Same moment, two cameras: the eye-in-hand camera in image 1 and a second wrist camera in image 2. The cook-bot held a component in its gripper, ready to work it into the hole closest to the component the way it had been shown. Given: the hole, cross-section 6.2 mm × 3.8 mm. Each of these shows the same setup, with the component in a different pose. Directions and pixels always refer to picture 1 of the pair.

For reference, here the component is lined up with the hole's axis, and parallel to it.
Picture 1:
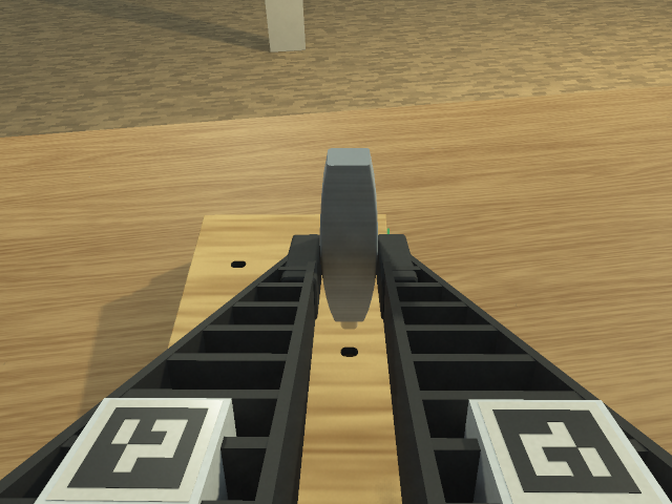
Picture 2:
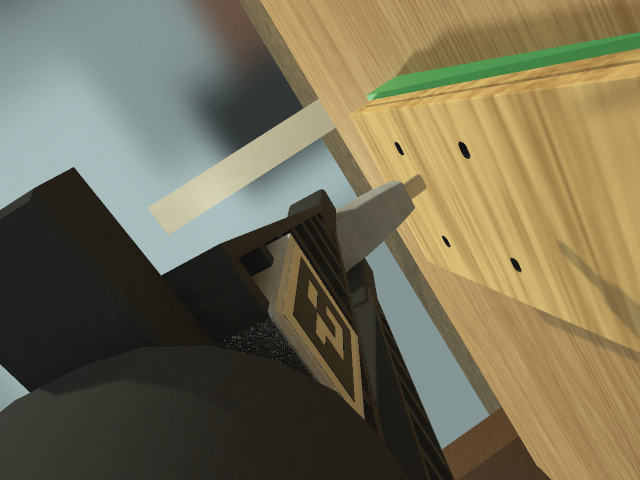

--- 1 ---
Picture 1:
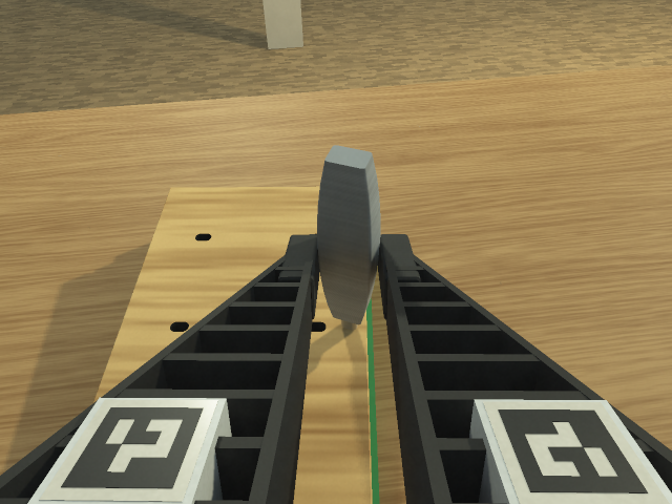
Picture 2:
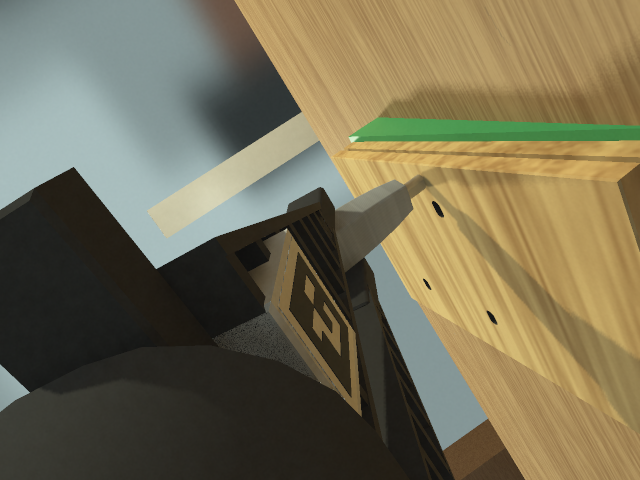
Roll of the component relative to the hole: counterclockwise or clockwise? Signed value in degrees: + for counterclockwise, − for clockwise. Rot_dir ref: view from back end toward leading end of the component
-19
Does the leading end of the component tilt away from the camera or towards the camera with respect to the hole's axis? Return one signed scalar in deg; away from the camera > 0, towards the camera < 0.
0
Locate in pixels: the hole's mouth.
[316, 326]
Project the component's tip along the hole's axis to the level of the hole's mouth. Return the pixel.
[349, 326]

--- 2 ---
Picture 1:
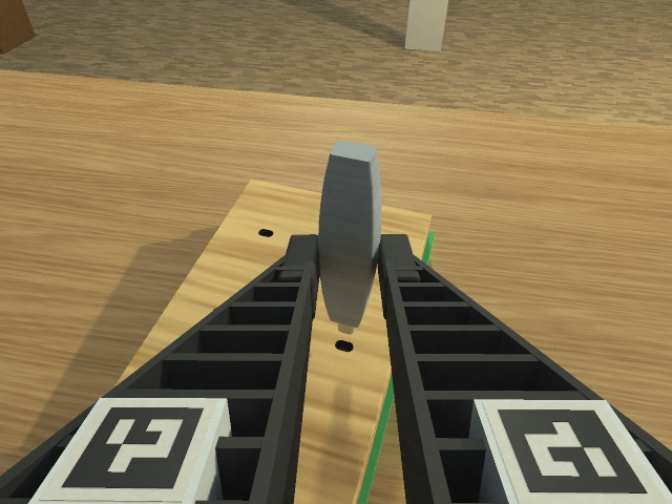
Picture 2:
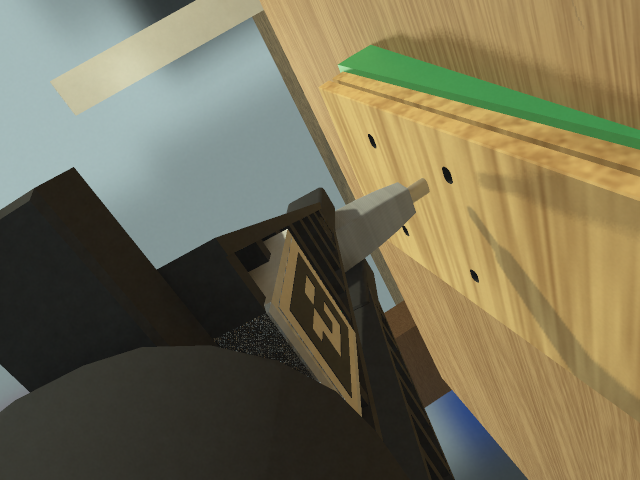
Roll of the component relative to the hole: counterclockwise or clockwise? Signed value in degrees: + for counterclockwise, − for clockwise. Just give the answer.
0
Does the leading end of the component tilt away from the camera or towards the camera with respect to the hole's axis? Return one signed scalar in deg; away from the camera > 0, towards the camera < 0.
-3
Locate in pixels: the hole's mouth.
[344, 346]
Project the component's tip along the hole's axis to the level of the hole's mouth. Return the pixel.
[346, 340]
